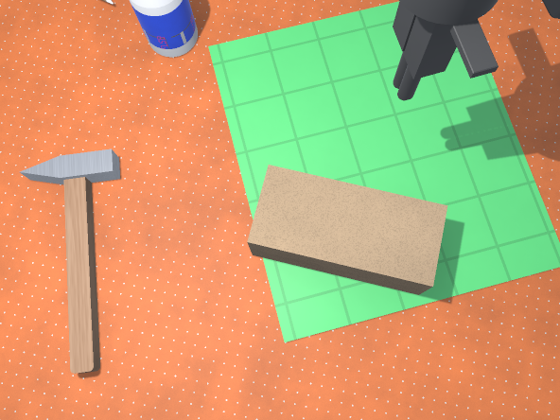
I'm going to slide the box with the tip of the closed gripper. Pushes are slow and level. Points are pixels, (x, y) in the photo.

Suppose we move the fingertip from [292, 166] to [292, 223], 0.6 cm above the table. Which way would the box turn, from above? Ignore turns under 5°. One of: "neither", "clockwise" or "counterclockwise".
counterclockwise
